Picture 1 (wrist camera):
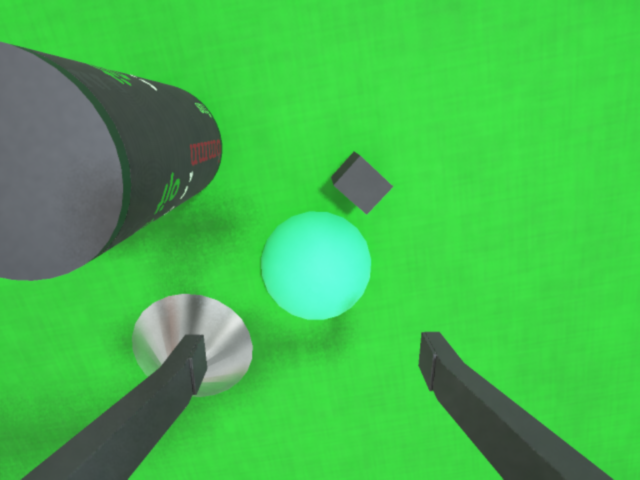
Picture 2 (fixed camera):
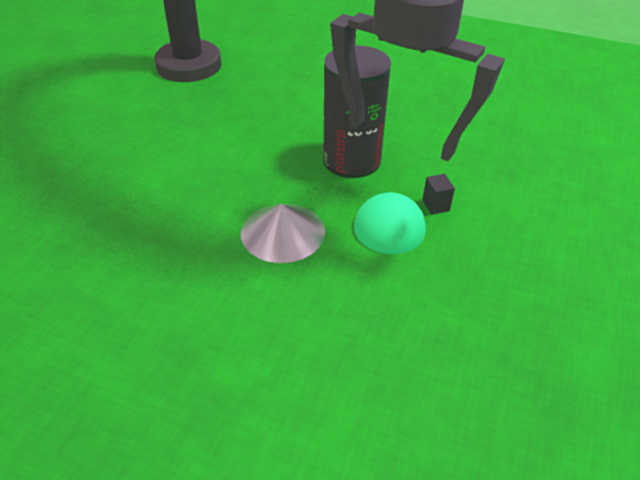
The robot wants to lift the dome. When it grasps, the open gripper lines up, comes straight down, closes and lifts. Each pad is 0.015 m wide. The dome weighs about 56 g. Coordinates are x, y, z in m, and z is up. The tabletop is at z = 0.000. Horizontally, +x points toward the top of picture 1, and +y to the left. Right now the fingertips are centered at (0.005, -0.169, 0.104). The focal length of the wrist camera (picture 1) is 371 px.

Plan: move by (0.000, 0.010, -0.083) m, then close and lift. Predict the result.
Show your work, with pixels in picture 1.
Open fingertips: (227, 269) and (365, 268)
Their height above the table: 0.021 m
Way in: clear.
The fingers overlap it by 0.014 m from their tips.
They meet a corner or a slope.
That's too steep for friction to hold.
Answer: It slips out of the fingers as they lift.

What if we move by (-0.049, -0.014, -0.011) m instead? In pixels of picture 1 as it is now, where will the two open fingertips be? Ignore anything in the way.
(255, 430) and (435, 427)

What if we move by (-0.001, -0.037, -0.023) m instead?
(304, 322) and (487, 319)

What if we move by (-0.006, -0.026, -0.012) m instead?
(276, 345) and (470, 343)

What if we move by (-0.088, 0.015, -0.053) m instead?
(218, 427) and (357, 424)

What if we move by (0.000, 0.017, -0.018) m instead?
(177, 327) and (369, 325)

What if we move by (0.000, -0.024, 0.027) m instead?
(258, 401) and (516, 396)

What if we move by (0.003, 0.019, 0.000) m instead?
(154, 346) and (370, 343)

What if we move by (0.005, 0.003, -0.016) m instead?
(206, 319) and (402, 317)
